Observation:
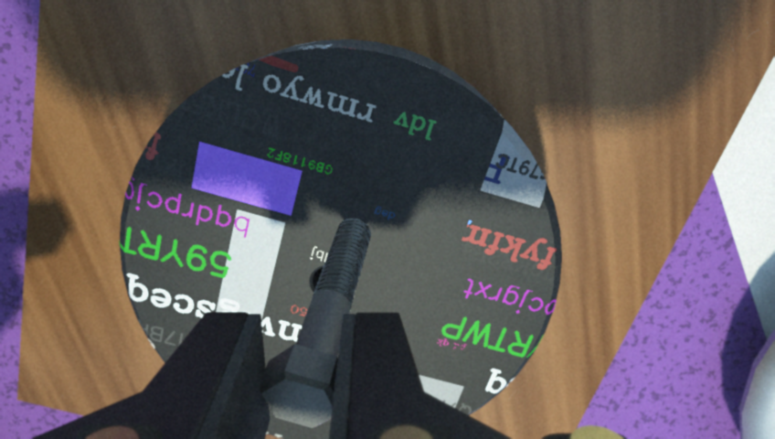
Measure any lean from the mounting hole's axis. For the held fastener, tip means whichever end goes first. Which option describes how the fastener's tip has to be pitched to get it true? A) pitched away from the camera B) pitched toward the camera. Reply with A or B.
A
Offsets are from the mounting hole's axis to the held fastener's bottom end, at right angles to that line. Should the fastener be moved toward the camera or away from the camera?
away from the camera
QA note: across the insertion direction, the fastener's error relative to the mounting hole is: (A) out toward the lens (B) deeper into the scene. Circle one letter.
A
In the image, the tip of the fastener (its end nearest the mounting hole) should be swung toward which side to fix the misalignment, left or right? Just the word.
left
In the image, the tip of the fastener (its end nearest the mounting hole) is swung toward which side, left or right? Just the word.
right
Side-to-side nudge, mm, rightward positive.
-2.5 mm
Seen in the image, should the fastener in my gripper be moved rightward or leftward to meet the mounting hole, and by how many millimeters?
Leftward, 2.5 mm
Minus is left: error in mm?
2.5 mm
